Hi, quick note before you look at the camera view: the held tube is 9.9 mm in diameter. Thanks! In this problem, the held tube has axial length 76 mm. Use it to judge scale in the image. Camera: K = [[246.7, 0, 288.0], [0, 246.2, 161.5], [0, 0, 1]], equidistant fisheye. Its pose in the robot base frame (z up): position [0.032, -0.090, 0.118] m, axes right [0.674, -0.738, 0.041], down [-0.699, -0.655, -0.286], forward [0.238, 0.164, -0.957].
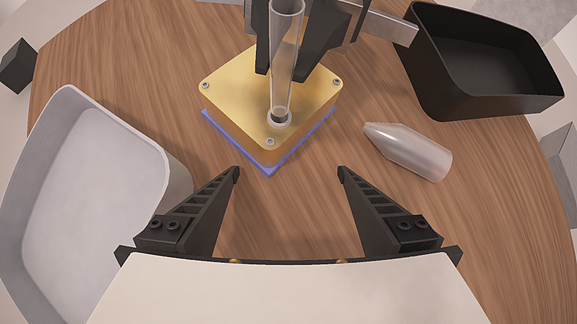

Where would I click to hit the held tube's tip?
[279, 108]

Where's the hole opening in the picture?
[279, 115]

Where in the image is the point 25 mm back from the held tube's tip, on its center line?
[281, 87]

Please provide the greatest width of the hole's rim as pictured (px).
18

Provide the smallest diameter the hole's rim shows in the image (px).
15

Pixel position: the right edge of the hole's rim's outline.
[288, 116]

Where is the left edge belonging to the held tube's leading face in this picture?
[270, 107]

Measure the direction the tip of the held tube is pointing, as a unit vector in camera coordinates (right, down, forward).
[-0.06, 0.18, 0.98]

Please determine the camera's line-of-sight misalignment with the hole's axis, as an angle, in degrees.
31

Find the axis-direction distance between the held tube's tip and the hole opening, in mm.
13.3

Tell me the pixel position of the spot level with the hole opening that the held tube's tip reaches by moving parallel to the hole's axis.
[278, 120]

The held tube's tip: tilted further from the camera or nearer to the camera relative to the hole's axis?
further

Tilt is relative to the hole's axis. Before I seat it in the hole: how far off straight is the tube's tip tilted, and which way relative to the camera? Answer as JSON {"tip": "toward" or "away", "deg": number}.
{"tip": "away", "deg": 10}

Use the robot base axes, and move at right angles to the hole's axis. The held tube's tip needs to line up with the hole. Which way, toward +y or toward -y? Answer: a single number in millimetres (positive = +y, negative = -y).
1.9

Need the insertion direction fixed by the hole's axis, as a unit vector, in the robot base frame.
[-0.09, 0.00, -1.00]

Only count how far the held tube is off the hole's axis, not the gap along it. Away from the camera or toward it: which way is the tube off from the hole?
toward

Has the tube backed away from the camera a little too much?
No

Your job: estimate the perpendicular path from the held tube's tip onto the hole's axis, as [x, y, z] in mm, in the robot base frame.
[3.3, 1.9, -0.3]

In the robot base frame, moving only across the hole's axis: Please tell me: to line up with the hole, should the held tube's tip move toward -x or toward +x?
+x
